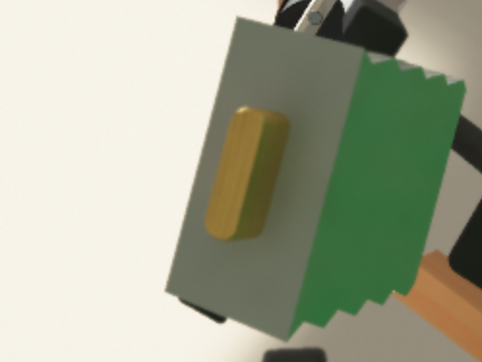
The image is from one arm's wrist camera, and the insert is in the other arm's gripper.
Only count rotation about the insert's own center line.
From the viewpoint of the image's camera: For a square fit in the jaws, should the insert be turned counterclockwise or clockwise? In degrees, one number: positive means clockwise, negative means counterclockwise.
19
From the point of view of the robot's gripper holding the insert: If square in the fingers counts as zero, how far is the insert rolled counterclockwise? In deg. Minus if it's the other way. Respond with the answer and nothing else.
-19
